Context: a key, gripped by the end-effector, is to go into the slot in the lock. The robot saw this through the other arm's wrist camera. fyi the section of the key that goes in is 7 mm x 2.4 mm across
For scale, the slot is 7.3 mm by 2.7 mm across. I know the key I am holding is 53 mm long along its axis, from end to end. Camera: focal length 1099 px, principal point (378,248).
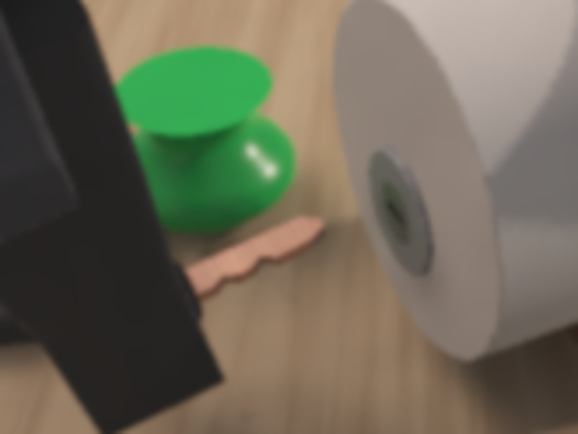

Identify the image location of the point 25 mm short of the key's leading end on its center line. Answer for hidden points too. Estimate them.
(198,283)
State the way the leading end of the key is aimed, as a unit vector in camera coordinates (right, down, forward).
[0.89, -0.42, 0.18]
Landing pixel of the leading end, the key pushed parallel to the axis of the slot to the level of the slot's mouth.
(398,201)
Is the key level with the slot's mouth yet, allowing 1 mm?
no
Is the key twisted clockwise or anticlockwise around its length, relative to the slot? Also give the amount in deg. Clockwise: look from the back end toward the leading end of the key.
Hard to tell from this view: somewhere between 28.0° clockwise and 15.0° anticlockwise. I'd look again from closer, or from another side.
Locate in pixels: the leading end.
(322,226)
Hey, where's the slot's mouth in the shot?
(395,212)
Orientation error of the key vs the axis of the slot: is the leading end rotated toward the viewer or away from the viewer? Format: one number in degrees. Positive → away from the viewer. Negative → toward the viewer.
-6.3
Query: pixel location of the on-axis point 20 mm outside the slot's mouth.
(299,244)
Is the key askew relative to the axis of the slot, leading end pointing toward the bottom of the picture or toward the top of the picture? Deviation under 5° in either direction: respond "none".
up
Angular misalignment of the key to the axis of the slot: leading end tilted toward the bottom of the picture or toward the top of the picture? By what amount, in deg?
up, 7.0°
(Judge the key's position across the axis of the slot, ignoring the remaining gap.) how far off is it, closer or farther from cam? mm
closer, 3.5 mm
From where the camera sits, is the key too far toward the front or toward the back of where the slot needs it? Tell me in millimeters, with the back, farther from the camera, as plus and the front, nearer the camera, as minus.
-3.5 mm
